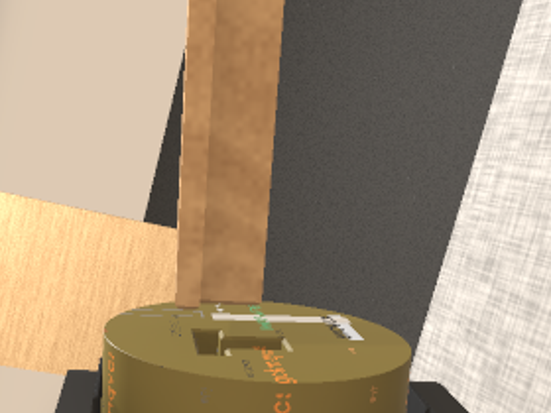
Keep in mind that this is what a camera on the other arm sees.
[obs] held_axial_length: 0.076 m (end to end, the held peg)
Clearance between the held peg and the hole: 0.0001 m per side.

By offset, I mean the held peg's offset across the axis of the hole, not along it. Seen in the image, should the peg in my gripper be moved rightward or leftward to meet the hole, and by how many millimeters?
Rightward, 4 mm
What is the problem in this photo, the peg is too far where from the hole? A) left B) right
A
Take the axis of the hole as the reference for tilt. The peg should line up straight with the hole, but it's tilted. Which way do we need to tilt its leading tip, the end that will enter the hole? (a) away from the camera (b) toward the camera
b
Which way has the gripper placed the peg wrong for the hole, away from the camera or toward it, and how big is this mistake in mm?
Away from the camera, 4 mm.
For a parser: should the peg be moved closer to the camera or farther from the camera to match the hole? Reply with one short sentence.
It should be moved closer to the camera.
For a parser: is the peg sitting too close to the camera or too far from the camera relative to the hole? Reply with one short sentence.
It is too far from the camera.
